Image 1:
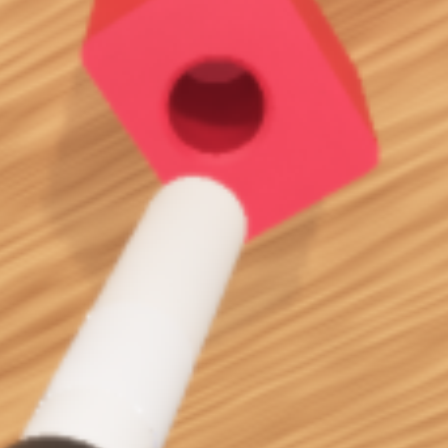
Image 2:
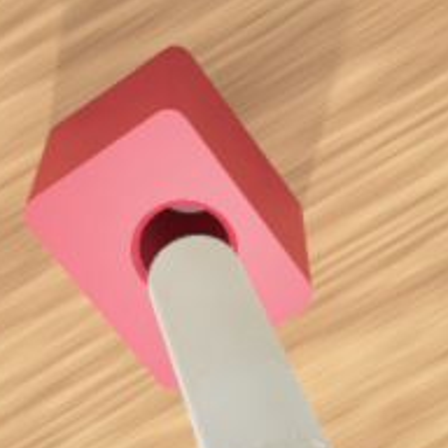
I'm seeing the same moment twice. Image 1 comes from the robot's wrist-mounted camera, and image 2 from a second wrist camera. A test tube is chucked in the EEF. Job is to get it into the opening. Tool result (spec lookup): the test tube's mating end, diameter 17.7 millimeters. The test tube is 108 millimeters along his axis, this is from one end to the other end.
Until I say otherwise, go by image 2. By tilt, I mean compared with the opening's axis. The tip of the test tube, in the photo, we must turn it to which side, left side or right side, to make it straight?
right

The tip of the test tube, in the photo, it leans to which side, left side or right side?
left

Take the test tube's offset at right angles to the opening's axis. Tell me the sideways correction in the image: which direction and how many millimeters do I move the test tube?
Left, 2.3 mm

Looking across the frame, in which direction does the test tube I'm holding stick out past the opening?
To the right.

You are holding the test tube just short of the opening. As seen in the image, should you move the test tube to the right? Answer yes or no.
No

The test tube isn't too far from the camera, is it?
No, it isn't.
